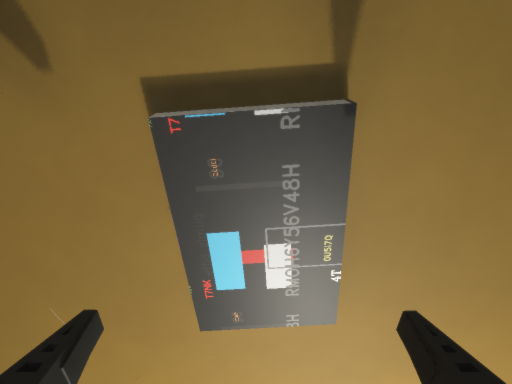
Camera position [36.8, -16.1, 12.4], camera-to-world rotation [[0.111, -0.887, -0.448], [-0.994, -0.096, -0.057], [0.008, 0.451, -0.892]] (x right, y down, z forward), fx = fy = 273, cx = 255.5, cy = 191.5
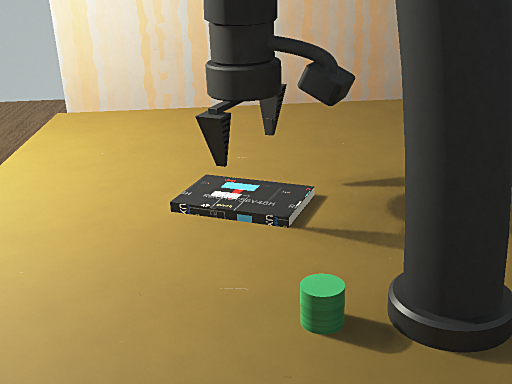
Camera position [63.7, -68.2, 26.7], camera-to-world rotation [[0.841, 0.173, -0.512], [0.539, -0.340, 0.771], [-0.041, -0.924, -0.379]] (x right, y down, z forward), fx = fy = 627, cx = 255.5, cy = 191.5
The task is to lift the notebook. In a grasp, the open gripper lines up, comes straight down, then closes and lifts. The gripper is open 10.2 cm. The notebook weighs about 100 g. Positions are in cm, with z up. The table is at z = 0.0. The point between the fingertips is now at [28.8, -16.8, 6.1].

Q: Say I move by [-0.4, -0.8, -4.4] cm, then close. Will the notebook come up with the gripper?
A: No

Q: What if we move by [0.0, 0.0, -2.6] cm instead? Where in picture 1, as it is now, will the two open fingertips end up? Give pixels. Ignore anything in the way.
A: [131, 266] and [370, 267]

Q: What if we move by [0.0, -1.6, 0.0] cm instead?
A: [150, 322] and [444, 323]

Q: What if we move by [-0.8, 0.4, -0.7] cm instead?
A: [102, 317] and [372, 318]

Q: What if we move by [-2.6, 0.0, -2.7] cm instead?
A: [137, 306] and [352, 307]

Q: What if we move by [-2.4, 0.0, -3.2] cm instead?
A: [140, 295] and [351, 296]

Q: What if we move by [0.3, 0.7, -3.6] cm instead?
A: [124, 243] and [350, 245]

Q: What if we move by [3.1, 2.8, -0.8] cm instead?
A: [5, 222] and [334, 224]

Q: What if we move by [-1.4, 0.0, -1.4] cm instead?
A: [123, 312] and [371, 312]
